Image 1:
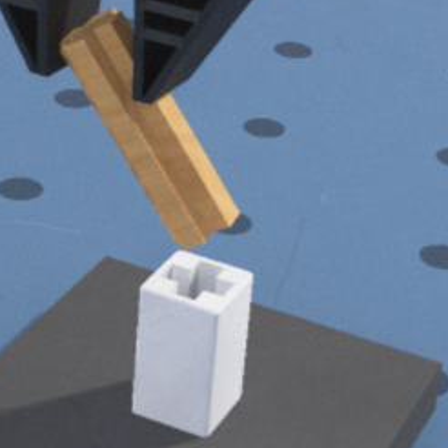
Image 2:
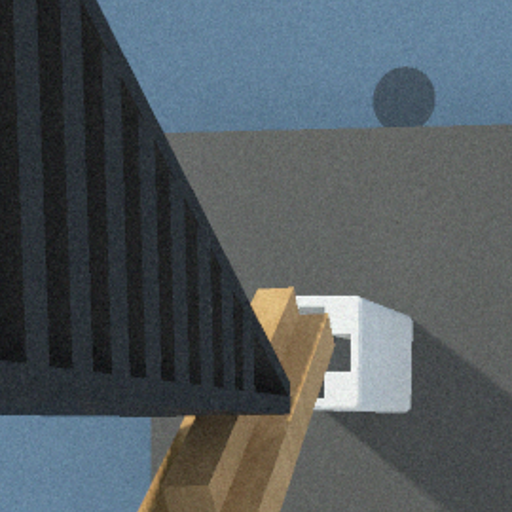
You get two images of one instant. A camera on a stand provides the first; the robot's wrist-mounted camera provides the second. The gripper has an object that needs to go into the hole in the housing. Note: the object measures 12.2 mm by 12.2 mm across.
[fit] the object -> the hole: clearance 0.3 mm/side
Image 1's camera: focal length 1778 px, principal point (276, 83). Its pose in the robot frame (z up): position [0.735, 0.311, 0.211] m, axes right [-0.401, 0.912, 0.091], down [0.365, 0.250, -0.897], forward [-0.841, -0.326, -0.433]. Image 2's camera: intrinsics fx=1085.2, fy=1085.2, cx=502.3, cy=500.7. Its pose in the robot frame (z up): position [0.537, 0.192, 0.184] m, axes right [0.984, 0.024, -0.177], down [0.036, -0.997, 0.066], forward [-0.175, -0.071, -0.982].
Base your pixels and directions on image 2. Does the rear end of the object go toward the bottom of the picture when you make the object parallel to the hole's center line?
no
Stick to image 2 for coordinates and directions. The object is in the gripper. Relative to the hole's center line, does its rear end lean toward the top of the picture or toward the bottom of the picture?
down
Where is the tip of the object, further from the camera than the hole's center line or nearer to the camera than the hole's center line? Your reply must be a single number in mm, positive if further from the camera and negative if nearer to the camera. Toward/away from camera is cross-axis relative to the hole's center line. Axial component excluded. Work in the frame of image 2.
-1.3
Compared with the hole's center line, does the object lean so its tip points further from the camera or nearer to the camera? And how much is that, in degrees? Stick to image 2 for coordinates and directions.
15 degrees further
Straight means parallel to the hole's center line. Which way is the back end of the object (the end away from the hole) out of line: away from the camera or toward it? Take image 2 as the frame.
Toward it
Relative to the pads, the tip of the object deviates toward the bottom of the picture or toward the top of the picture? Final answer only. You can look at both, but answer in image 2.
up
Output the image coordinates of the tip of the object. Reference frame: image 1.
(207, 228)
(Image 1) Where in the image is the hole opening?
(197, 280)
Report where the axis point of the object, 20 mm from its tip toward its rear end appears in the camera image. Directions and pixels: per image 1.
(152, 134)
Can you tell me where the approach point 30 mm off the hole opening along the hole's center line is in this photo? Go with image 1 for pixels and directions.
(209, 133)
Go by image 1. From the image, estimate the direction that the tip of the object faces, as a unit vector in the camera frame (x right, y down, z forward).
[0.47, 0.83, 0.29]
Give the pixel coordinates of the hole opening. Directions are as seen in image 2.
(306, 352)
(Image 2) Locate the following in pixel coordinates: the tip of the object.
(285, 331)
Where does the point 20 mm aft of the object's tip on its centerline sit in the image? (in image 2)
(250, 415)
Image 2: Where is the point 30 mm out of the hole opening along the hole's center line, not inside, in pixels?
(212, 333)
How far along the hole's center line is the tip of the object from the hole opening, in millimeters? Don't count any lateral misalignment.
12.3 mm
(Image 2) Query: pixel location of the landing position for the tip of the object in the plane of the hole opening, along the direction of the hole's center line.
(318, 339)
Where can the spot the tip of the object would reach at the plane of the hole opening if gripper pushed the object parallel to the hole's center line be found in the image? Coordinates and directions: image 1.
(202, 287)
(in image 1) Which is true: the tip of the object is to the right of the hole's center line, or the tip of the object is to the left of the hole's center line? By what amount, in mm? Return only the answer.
1.0 mm right
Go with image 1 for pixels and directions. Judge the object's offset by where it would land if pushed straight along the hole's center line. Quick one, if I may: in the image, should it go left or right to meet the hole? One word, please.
left
